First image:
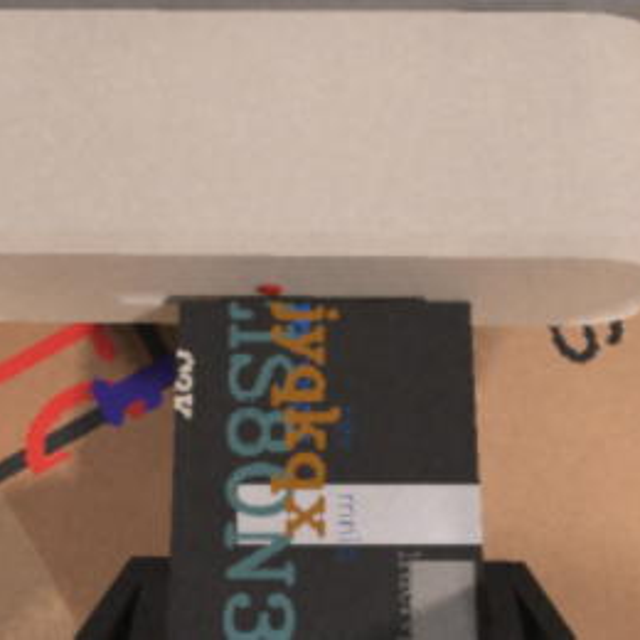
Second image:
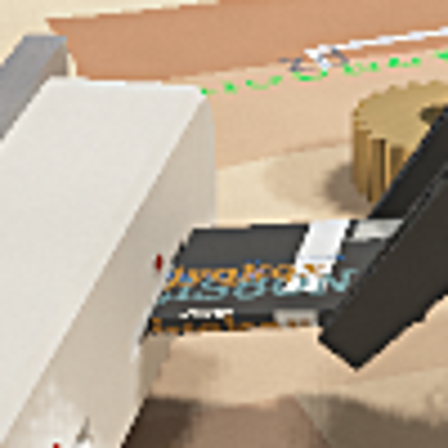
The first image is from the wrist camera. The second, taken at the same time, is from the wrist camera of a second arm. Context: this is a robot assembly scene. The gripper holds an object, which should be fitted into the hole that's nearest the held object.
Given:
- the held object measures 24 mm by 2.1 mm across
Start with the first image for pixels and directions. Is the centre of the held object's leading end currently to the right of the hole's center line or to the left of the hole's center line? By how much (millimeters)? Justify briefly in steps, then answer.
Leading end at (324, 305), hole at (271, 300)
Gap along the axis ≈ 0.4 mm
Pushed straight in, it lands at (324, 300)
Its miss has a component of 53.0 px to the right
Scale that way ≈ 12.08 px/mm
Offset = 53.0 / 12.08 = 4.4 mm
So: right, 4.4 mm

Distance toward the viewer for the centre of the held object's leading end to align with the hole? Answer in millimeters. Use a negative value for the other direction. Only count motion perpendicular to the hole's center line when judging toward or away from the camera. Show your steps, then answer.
The first image: leading end at (324, 305), hole at (271, 300)
The second image: leading end at (171, 279), hole at (159, 297)
Let g be the gap along the axis, d the offset away from the first image's camera, and s the offset to the right in the first image
s ≈ 4.4 mm
In the first image it looks 0.3 mm out along the axis: 0.97 g + 0.23 d = 0.3
In the second image it looks -2.2 mm across the axis (down is positive): 0.89 d - 0.45 s = -2.2
Solving: g = 0.4 mm, d = -0.2 mm
So: -0.2

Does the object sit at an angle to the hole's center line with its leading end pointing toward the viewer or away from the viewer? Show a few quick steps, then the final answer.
If it were straight, the object would be seen about 77° from end-on
It's seen about 69° from end-on
Its tail end leans 77 - 69 = 8° toward the viewer, so its leading end points away from the viewer
So: away

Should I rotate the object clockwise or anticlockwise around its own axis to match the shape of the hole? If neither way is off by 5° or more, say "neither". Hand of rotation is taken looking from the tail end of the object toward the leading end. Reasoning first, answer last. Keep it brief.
Across its leading end, its midline runs from (179, 305) to (469, 305)
Matched to the hole, that would run from (179, 305) to (469, 305)
So it's rolled about 0°
So: neither

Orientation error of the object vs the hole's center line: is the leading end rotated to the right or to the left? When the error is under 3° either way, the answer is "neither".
neither

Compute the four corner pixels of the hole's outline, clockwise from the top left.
(122, 295), (420, 298), (418, 305), (125, 303)

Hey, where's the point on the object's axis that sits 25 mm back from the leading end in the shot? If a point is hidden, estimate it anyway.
(326, 617)

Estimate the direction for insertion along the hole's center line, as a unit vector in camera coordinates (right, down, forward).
[0.02, -0.92, 0.39]

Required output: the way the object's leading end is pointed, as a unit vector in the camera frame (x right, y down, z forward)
[0.01, -0.86, 0.51]

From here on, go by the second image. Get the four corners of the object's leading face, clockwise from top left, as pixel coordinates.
(191, 228), (194, 243), (149, 335), (146, 318)

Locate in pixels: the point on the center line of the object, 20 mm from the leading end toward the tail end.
(336, 271)

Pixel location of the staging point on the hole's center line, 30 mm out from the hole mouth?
(413, 316)

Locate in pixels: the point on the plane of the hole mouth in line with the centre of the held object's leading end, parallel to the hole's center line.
(168, 279)

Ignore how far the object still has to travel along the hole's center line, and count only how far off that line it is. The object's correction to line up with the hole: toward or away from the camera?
Toward

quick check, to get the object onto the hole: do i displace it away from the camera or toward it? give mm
toward the camera, 3.8 mm
